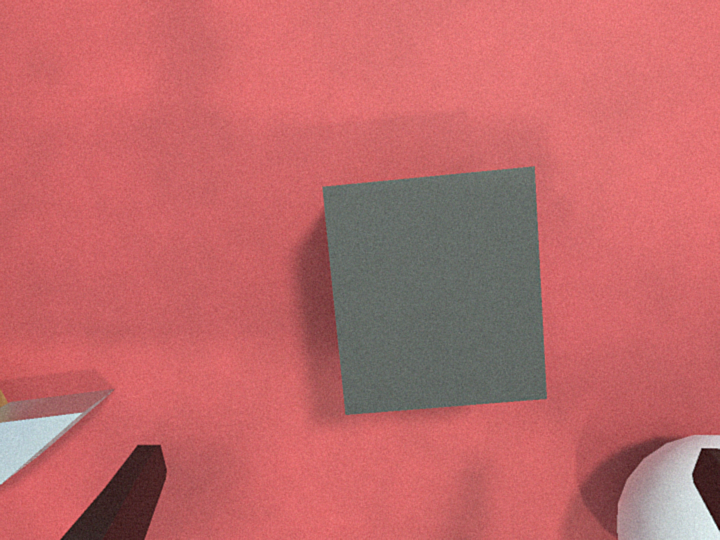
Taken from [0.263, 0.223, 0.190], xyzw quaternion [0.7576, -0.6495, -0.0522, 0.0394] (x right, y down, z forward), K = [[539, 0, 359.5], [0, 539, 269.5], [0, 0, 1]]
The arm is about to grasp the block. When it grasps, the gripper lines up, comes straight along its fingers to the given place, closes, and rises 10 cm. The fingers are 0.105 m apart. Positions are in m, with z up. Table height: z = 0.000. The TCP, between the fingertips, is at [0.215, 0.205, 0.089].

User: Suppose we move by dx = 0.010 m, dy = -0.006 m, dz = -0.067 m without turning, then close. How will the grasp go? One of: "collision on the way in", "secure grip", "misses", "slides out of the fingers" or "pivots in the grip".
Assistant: secure grip

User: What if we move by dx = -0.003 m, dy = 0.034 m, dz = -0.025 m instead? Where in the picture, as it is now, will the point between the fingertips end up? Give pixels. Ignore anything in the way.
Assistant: [275, 402]

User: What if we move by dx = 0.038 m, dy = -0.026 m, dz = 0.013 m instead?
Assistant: [628, 306]

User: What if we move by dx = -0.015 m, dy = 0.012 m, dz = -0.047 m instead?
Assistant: [362, 425]

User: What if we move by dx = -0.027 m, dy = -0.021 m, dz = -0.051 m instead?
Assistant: [463, 474]
